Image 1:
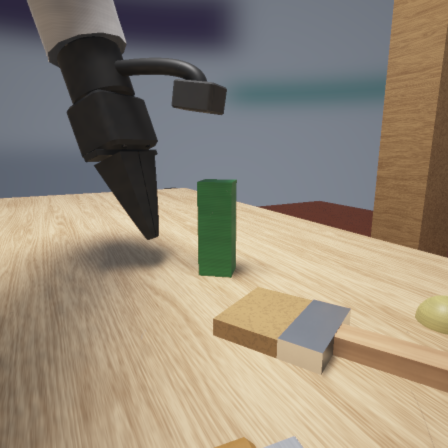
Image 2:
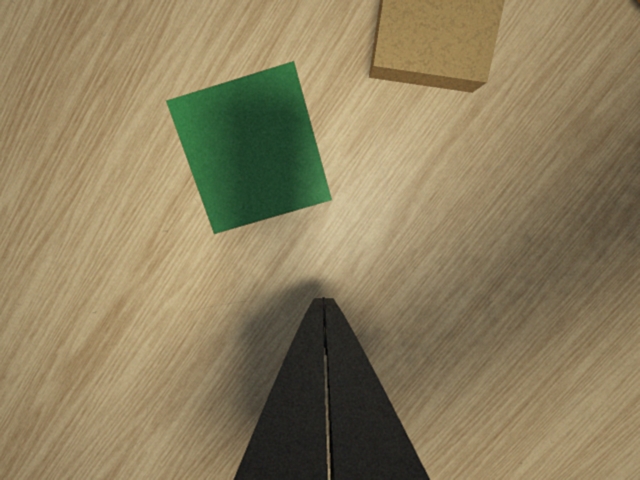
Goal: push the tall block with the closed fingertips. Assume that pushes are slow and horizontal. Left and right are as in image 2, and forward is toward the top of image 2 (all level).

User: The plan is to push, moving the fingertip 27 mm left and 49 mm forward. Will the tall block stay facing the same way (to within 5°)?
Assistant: No.

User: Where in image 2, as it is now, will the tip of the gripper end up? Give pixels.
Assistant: [269, 208]

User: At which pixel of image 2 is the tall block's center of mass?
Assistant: [281, 174]
